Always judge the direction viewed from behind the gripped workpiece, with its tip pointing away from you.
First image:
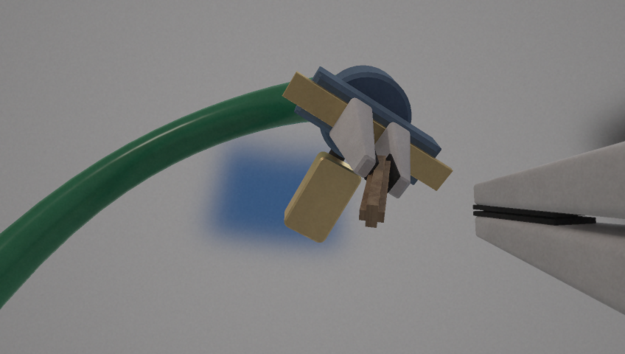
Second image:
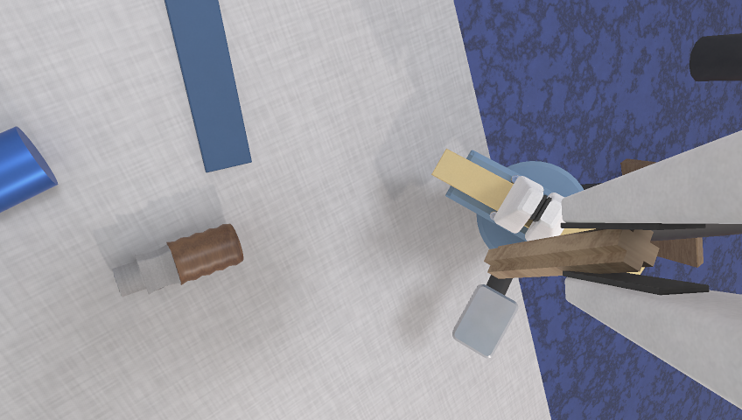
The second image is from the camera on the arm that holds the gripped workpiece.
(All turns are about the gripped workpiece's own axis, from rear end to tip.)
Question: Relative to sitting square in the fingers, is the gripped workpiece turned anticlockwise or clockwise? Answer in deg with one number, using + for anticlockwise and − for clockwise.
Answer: -31.3
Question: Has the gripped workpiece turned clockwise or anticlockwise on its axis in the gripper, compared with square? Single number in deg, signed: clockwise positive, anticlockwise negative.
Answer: 31.3
